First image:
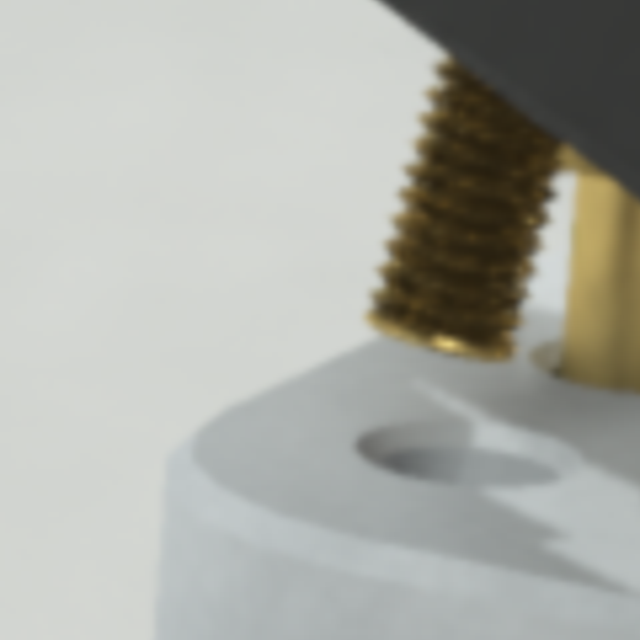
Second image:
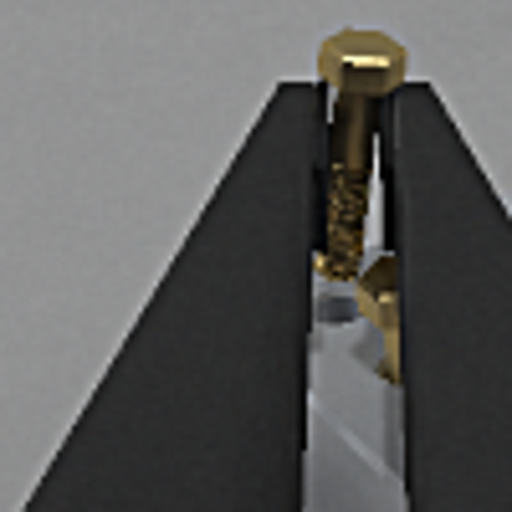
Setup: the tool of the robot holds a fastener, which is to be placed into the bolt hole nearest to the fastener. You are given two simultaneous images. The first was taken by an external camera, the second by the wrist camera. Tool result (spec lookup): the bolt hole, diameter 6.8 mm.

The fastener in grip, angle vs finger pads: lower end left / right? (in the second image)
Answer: left
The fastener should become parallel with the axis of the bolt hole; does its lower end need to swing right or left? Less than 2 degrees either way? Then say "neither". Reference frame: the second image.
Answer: right
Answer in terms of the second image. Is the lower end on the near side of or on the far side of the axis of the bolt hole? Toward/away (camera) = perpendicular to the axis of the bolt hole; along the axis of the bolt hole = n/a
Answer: far side
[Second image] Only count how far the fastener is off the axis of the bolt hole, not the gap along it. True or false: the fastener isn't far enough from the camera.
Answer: False
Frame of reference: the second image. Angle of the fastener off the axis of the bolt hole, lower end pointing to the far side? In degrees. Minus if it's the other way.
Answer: 1
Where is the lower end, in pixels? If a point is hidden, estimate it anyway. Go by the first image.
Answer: (437, 341)
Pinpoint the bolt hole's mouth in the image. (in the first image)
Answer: (469, 453)
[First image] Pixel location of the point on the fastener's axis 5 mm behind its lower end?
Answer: (473, 209)
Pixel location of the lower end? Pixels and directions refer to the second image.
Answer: (337, 270)
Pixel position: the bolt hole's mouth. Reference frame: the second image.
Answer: (340, 305)
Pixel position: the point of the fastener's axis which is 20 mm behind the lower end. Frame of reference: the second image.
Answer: (354, 130)
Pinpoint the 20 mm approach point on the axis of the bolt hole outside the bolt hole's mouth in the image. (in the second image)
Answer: (320, 165)
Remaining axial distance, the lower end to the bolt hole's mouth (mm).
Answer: 3 mm
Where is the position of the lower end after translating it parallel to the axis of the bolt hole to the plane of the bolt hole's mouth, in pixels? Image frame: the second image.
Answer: (341, 294)
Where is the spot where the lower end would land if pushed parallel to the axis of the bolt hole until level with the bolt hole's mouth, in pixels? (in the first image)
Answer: (430, 433)
